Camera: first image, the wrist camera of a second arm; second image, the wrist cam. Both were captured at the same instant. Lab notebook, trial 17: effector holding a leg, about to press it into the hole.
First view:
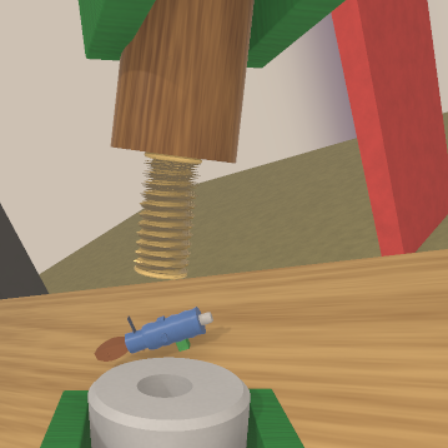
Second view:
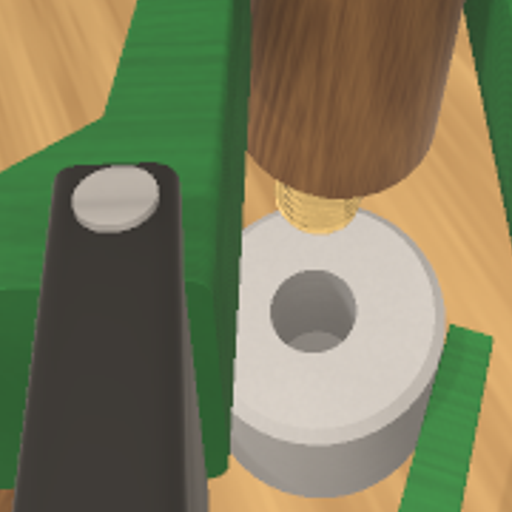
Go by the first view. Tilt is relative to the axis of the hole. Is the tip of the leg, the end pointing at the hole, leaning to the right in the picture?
No
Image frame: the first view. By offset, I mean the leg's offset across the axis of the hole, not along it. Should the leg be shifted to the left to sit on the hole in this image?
No
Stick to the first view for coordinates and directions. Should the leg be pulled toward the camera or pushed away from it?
pulled
